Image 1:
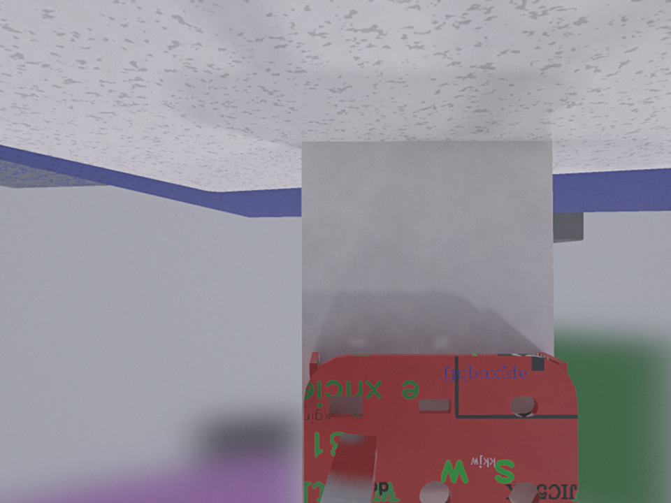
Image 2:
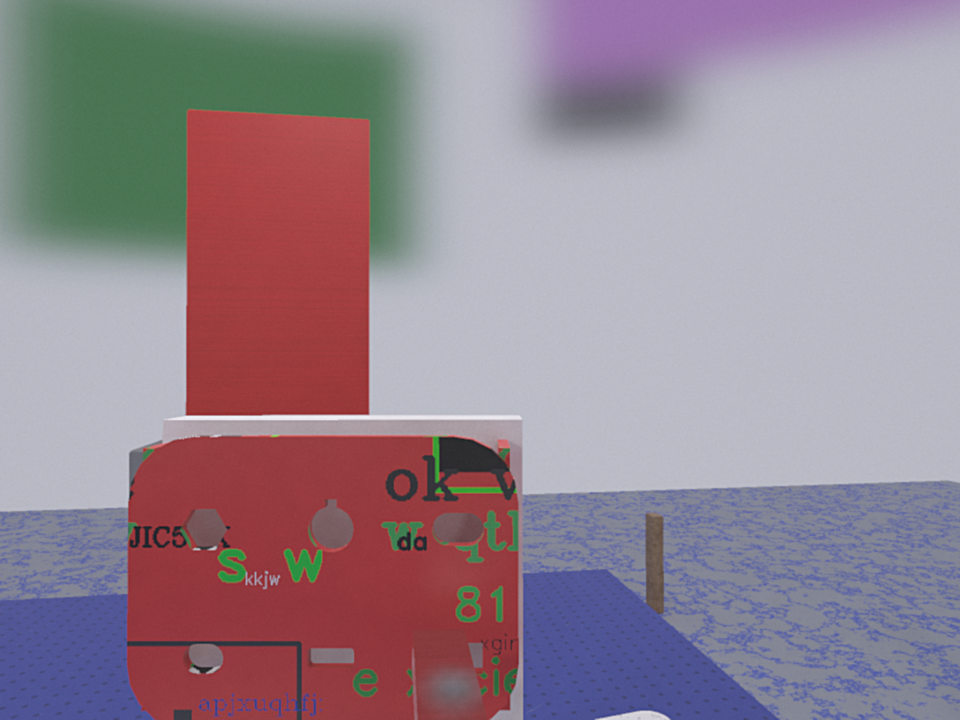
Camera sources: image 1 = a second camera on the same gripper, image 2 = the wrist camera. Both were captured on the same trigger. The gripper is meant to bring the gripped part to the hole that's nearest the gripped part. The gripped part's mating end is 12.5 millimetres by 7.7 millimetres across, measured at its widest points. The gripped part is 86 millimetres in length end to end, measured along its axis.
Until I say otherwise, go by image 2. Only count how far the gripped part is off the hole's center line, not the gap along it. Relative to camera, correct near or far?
Far
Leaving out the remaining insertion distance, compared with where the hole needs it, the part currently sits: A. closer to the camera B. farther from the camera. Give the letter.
A
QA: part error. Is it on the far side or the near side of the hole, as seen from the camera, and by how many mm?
Near side, 9 mm
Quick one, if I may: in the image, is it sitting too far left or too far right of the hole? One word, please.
left
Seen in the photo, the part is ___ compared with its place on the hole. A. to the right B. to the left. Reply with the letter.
B
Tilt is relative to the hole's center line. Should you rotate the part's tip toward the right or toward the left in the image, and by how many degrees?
Toward the right, 7°
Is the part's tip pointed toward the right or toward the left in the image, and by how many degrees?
Toward the left, 7°
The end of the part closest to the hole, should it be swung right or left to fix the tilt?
It should be swung right.
